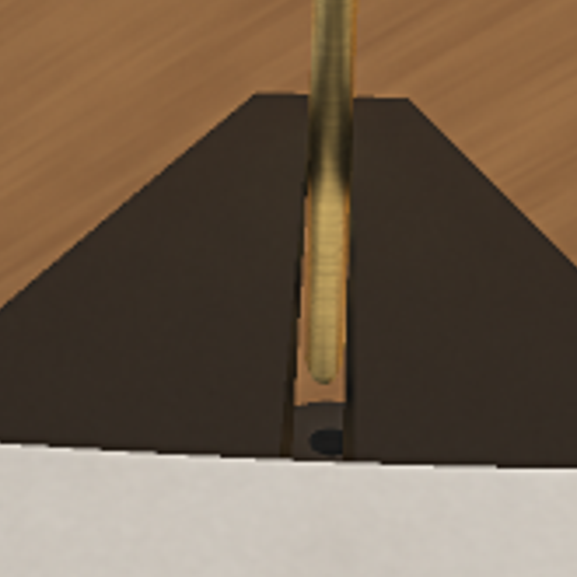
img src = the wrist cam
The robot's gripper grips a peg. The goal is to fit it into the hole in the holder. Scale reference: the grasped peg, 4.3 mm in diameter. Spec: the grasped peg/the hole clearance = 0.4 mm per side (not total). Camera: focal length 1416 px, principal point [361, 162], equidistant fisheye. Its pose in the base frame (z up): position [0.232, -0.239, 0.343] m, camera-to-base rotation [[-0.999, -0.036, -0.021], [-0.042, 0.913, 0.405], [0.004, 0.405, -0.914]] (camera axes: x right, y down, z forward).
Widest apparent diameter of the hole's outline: 43 px
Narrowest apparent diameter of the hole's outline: 27 px

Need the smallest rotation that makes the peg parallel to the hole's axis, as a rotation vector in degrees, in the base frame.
[9, 0, 0]

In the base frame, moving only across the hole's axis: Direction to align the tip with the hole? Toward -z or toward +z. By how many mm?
0 mm
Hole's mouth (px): [330, 441]
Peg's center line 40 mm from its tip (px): [332, 87]

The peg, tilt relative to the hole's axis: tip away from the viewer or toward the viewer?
Away

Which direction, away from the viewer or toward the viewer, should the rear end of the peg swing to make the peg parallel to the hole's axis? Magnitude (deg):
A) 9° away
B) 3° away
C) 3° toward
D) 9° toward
A

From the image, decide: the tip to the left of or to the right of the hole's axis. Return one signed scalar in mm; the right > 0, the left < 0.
-1

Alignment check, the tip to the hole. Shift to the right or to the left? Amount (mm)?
Right, 1 mm
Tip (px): [323, 375]

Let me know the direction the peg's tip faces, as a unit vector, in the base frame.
[0.00, 0.97, -0.22]
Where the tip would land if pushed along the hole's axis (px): [321, 443]

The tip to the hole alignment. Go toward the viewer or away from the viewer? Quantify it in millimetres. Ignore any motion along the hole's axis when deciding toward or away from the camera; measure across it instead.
0 mm
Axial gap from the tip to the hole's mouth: 10 mm
